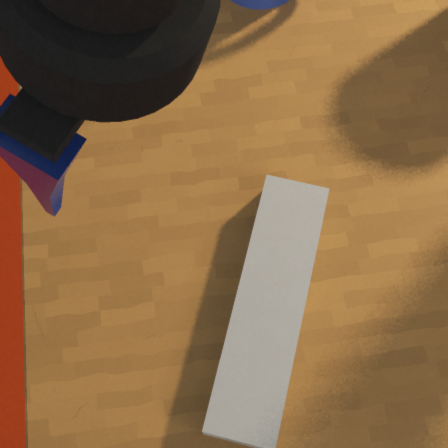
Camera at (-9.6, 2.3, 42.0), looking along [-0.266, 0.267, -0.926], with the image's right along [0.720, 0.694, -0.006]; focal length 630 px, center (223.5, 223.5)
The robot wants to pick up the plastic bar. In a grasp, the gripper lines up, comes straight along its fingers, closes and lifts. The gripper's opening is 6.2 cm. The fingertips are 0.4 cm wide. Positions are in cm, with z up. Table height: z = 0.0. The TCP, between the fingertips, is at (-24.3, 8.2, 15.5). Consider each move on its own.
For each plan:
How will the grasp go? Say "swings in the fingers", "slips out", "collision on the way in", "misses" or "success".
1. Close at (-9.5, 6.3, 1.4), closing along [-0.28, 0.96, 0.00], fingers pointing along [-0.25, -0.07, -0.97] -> slips out
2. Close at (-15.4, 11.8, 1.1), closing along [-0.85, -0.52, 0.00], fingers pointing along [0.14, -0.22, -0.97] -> success
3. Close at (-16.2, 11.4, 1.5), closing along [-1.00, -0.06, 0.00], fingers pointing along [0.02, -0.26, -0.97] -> collision on the way in
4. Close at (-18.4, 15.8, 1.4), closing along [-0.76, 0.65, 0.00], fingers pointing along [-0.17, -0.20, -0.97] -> collision on the way in
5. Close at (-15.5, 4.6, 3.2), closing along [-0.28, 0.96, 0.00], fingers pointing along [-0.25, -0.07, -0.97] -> misses
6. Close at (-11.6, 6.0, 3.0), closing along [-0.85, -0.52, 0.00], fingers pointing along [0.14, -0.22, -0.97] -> misses
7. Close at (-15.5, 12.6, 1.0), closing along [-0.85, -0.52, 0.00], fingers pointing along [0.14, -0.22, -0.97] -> success
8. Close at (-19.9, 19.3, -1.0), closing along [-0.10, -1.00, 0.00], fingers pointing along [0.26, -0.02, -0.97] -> collision on the way in
